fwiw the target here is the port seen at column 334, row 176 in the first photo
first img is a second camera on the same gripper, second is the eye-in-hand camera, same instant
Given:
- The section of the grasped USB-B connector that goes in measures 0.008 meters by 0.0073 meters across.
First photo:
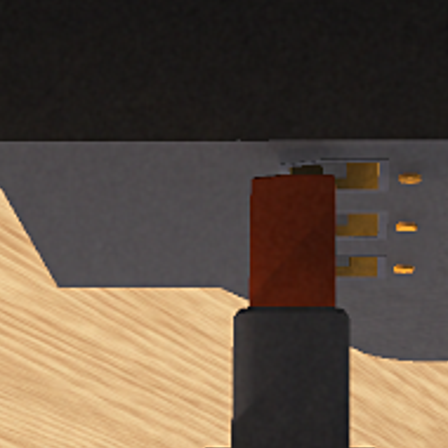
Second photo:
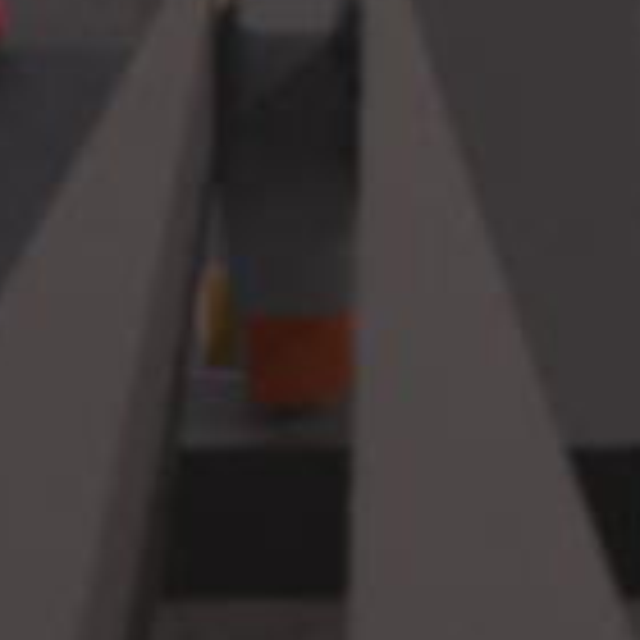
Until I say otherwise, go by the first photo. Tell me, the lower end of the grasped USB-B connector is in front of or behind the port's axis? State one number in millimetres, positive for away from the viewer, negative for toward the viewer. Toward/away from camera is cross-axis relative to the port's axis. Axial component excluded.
-5

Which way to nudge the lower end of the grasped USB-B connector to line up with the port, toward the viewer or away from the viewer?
Away

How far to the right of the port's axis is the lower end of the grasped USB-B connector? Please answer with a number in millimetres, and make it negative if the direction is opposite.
-4

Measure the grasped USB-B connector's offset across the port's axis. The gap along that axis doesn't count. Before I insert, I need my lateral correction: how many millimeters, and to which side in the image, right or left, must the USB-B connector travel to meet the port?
4 mm, right

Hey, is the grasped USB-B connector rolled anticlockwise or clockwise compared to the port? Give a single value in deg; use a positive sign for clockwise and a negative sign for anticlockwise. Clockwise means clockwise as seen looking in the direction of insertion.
0
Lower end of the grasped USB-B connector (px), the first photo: (293, 185)
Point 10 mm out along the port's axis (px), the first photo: (334, 283)
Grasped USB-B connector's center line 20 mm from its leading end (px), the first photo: (291, 411)
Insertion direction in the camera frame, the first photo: [0.00, -0.96, 0.27]
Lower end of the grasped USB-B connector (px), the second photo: (299, 360)
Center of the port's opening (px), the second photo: (254, 321)
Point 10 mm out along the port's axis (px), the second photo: (250, 234)
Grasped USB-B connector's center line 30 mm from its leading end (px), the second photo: (290, 79)
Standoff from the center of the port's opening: 2 mm
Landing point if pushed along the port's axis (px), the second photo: (299, 381)
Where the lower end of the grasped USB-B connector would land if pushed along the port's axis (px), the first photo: (294, 159)
